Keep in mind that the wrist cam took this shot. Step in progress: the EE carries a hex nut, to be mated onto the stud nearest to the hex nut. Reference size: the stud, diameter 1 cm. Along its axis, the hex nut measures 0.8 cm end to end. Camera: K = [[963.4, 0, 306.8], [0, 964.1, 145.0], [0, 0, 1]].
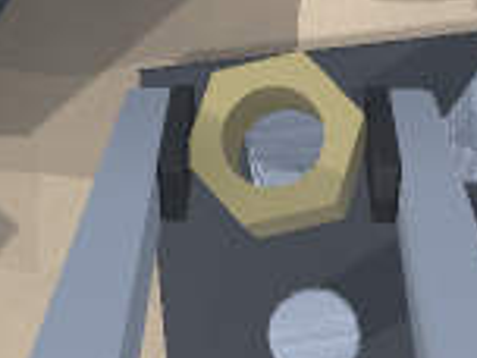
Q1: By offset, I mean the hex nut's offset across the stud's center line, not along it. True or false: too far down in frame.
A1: True
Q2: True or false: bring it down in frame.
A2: False
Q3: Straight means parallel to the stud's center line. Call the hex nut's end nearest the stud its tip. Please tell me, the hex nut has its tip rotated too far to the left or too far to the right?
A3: Too far to the right.
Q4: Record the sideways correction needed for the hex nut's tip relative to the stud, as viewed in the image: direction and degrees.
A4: Left, 9°
